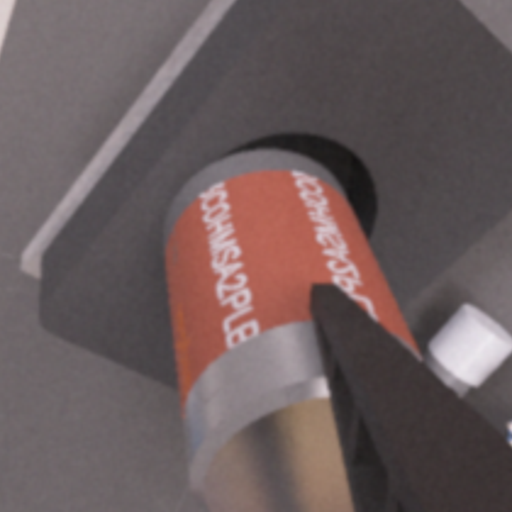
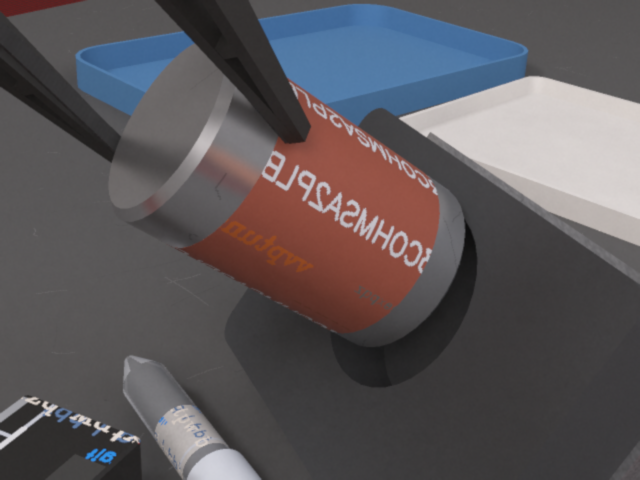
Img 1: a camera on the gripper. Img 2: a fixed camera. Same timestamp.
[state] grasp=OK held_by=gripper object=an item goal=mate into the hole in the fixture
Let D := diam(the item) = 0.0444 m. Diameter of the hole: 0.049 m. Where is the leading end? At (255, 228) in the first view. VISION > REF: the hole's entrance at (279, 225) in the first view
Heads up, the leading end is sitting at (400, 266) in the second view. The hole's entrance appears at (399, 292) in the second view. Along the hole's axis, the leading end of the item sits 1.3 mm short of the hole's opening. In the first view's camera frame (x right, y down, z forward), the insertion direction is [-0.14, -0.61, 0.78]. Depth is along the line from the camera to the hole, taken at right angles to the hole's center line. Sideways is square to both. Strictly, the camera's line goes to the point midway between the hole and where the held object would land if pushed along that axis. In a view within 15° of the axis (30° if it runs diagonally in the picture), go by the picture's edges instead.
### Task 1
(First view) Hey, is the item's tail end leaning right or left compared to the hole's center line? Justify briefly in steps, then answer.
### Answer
Leading end at (255, 228)
50 mm back along its center line: (297, 380)
If it were straight, that would be at (311, 374)
The difference has a component of 14.6 px left
At about 5.36 px/mm, that's 14.6 / 5.36 = 2.7 mm
Its tail end leans asin(2.7 / 50) = 3° that way, so its leading end points right
Answer: left
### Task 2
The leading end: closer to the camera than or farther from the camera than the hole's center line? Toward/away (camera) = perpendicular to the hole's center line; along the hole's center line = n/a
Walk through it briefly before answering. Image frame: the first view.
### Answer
The first view: leading end at (255, 228), hole at (279, 225)
The second view: leading end at (400, 266), hole at (399, 292)
Let g be the gap along the axis, d the offset away from the first view's camera, and s the offset to the right in the first view
s ≈ -5.7 mm
In the first view it looks -1.6 mm out along the axis: 0.59 g + 0.81 d + 0.02 s = -1.6
In the second view it looks -5.8 mm across the axis (down is positive): 0.75 d + 0.66 s = -5.8
Solving: g = 1.2 mm, d = -2.7 mm
Answer: closer
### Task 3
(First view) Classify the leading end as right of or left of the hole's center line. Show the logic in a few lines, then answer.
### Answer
Leading end at (255, 228), hole at (279, 225)
Gap along the axis ≈ 1.3 mm
Pushed straight in, it lands at (254, 225)
Its miss has a component of 23.6 px left
Scale that way ≈ 4.17 px/mm
Offset = 23.6 / 4.17 = 5.7 mm
Answer: left
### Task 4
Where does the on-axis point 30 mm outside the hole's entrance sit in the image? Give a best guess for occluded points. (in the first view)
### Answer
(312, 302)
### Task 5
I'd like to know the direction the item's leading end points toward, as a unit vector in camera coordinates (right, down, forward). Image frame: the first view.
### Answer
[-0.10, -0.64, 0.77]
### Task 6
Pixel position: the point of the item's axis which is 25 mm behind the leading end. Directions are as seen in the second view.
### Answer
(327, 222)
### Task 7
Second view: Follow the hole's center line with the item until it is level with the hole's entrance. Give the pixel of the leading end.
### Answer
(404, 268)
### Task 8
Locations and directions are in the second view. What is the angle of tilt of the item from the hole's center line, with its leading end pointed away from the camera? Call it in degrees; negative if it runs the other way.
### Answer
-3
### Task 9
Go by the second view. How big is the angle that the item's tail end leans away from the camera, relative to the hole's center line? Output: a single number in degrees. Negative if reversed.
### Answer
3
